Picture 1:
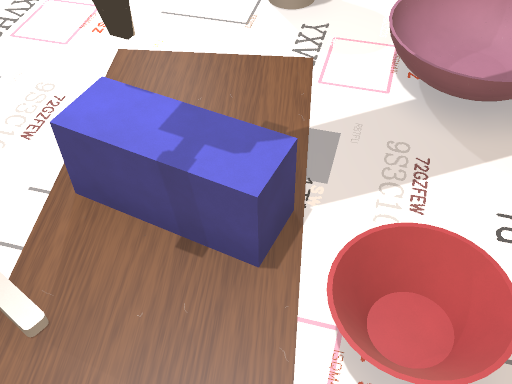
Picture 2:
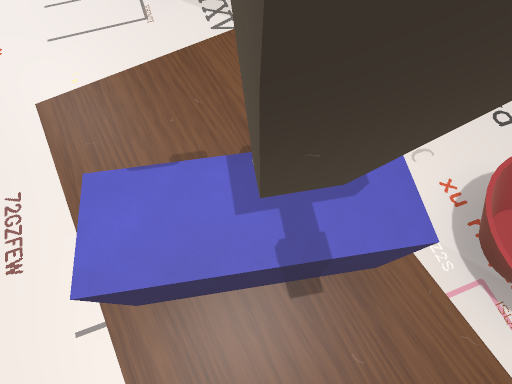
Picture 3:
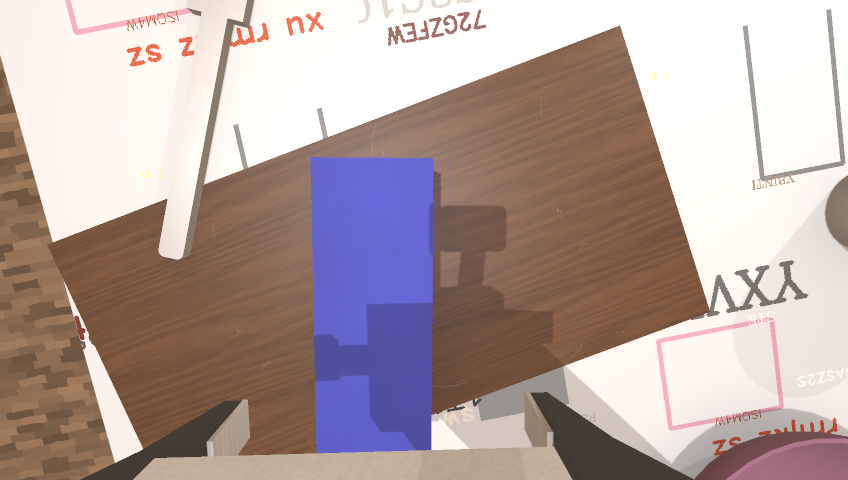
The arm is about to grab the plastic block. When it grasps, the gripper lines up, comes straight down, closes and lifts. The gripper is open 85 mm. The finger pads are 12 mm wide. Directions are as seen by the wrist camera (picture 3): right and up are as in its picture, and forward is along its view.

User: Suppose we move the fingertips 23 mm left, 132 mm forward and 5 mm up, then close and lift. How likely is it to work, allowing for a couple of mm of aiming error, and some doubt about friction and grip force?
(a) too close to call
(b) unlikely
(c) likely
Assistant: c

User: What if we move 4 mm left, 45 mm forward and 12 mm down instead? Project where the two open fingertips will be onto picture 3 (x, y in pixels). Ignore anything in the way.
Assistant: (283, 402) and (488, 396)

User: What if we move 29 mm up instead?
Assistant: (249, 322) and (524, 316)

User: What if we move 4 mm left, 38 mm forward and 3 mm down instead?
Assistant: (279, 385) and (492, 379)

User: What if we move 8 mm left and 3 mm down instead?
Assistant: (222, 428) and (497, 421)

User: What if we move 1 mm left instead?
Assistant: (247, 417) and (522, 409)

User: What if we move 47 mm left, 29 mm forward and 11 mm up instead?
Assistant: (155, 355) and (381, 349)

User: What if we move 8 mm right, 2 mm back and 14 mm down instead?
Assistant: (274, 466) and (553, 458)
